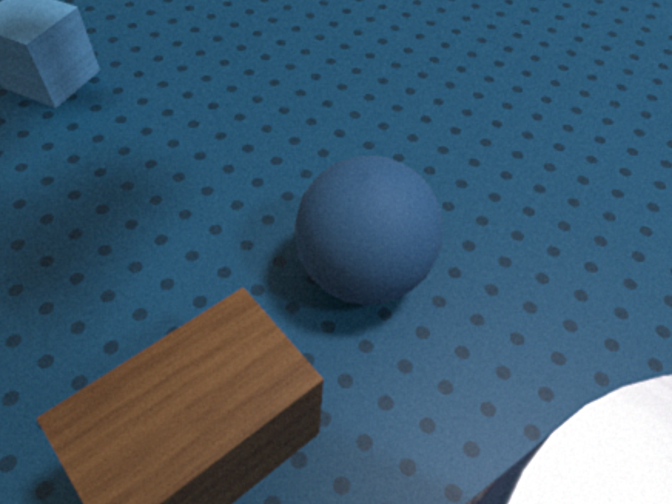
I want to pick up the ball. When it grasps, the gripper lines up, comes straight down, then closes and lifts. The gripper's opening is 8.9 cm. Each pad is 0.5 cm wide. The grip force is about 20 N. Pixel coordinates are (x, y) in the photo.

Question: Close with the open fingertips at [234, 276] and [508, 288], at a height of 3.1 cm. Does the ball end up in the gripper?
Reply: No
